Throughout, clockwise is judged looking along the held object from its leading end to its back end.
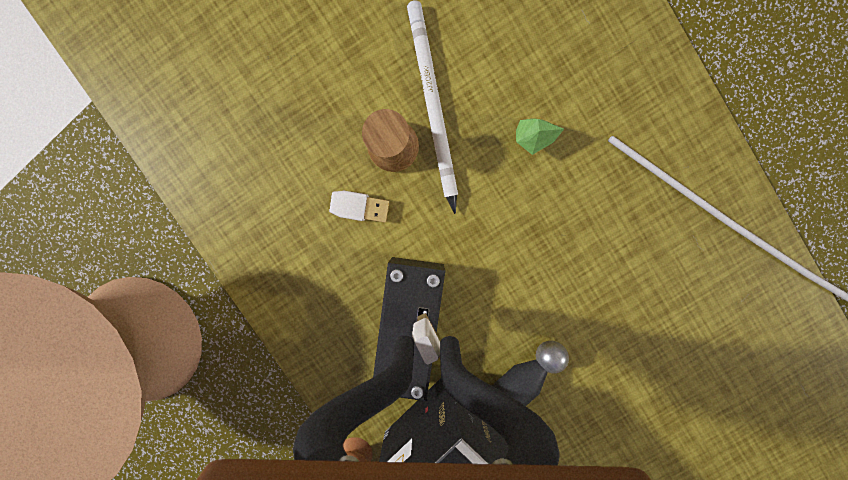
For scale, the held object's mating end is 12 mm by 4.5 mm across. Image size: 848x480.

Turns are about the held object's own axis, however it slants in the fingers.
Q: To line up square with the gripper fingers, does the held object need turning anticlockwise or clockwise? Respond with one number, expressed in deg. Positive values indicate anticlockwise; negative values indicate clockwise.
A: 27.0
